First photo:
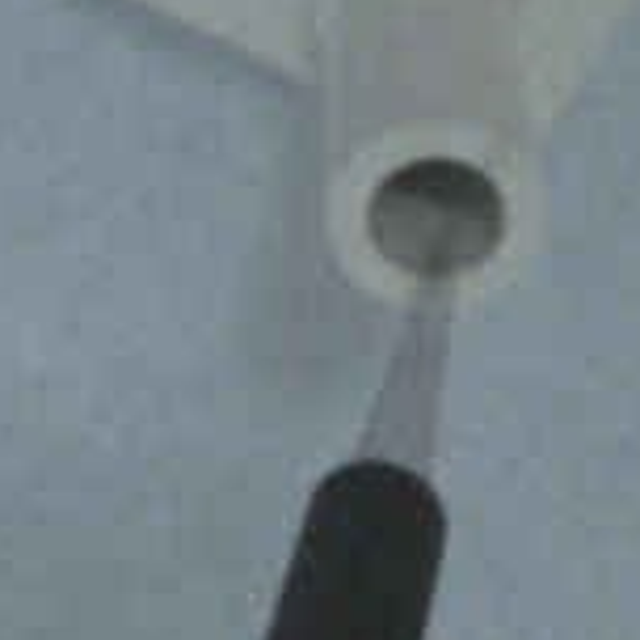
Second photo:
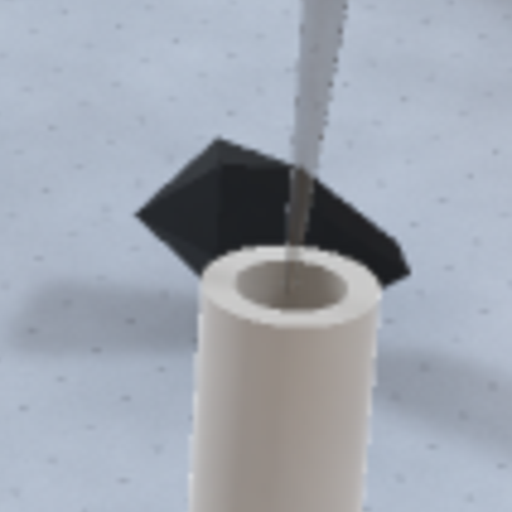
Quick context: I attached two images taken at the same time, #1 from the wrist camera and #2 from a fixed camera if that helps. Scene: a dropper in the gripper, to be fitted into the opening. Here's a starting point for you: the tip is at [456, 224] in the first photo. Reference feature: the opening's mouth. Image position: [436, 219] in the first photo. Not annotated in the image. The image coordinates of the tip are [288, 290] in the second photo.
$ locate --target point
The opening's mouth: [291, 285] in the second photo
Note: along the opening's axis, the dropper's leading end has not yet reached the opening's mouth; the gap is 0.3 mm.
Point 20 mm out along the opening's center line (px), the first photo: [445, 353]
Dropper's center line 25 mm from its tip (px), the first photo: [415, 375]
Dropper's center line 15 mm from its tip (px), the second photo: [306, 150]
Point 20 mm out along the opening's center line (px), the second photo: [303, 109]
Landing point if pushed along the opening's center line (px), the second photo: [288, 292]
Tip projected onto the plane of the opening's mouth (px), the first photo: [455, 223]
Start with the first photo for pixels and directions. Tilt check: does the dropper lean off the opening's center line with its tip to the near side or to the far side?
Far side
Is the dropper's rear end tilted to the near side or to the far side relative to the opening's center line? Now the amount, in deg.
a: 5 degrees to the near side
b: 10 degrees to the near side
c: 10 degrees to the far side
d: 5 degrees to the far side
a
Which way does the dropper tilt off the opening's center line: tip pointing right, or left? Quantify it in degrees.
9 degrees right
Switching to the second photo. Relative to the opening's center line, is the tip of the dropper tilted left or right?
Left
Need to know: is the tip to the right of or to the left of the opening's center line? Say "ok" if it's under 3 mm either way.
ok
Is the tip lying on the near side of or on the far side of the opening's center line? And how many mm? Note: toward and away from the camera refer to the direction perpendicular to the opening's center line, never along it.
2 mm to the near side
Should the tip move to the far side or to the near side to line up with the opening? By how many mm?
2 mm to the far side
